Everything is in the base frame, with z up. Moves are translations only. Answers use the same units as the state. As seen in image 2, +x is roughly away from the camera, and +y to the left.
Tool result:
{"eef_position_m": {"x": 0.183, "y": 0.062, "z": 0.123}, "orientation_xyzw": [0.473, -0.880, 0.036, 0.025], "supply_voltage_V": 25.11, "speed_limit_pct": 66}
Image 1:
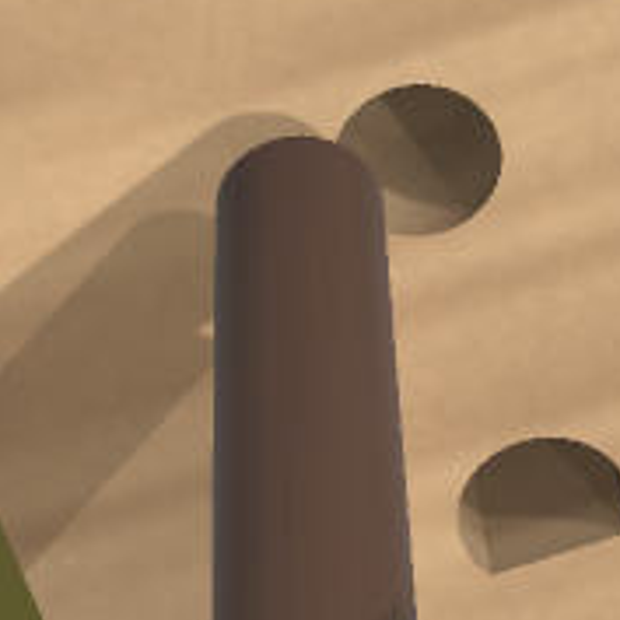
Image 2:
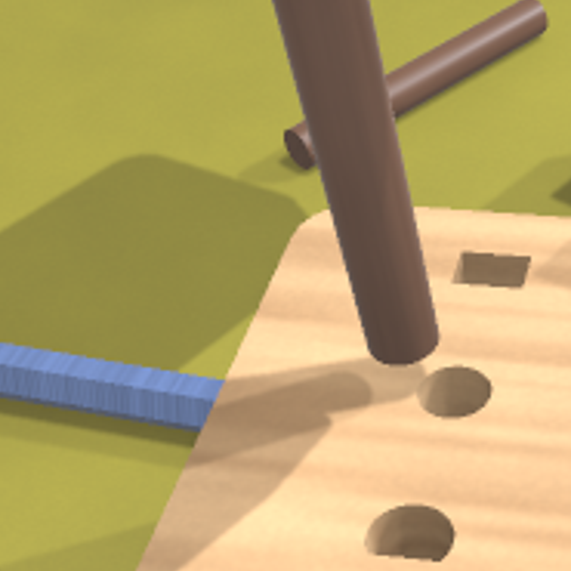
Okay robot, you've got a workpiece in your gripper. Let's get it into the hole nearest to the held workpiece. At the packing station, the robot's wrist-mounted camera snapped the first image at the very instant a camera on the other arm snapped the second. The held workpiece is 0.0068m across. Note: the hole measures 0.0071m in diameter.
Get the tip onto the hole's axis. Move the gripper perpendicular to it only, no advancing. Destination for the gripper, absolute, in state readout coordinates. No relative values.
{"x": 0.180, "y": 0.058, "z": 0.123}
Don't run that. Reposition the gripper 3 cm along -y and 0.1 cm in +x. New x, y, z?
{"x": 0.184, "y": 0.032, "z": 0.123}
